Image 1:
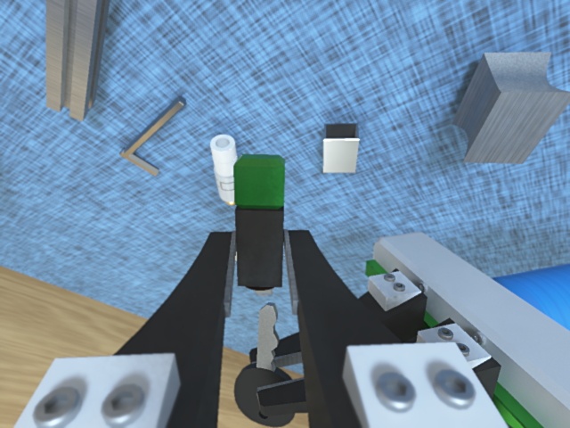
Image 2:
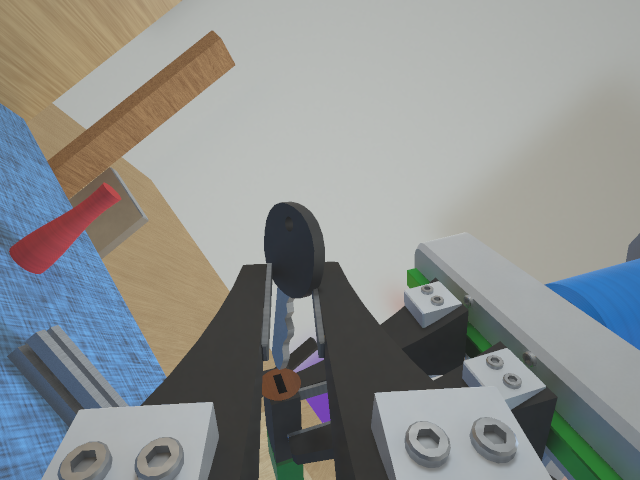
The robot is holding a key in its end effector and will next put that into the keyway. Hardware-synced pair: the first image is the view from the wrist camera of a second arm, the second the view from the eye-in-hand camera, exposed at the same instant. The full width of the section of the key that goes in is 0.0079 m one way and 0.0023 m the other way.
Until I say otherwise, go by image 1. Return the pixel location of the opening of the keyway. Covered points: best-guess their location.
x=260, y=279
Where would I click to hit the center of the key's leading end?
x=270, y=304
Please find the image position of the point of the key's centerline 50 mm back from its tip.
x=264, y=417
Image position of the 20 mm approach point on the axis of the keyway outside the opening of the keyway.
x=261, y=324
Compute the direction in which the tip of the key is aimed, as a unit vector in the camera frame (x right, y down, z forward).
[0.06, -0.97, -0.25]
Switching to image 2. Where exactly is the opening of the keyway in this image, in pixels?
x=279, y=383
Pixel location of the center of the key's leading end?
x=280, y=366
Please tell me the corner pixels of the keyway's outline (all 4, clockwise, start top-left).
x=272, y=375, x=280, y=373, x=287, y=391, x=279, y=394
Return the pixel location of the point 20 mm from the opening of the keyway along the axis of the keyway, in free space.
x=276, y=335
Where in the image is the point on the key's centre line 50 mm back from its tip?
x=295, y=213
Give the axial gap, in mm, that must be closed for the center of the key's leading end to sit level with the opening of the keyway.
10.7 mm
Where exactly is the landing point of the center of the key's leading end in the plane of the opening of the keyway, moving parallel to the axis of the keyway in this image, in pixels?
x=282, y=391
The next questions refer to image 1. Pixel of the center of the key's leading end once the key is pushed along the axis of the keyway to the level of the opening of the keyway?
x=271, y=279
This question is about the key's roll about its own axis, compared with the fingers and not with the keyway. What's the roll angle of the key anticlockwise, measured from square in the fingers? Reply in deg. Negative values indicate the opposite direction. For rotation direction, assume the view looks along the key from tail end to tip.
31
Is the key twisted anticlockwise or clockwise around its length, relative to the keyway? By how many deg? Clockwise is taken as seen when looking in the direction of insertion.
Anticlockwise, 15°
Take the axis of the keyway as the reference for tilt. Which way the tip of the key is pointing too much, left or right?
It points too much to the right.
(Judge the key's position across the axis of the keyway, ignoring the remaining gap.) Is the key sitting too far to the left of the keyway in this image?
No
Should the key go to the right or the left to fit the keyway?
It should go to the left.
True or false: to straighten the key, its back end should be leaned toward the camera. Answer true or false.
false
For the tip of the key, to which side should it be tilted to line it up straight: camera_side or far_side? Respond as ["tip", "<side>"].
["tip", "camera_side"]
